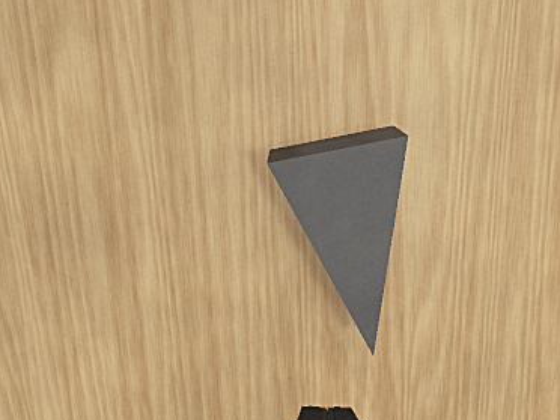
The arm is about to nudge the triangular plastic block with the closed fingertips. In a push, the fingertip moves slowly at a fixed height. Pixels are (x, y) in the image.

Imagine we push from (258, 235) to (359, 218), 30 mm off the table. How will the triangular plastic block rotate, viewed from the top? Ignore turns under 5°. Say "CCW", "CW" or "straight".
straight
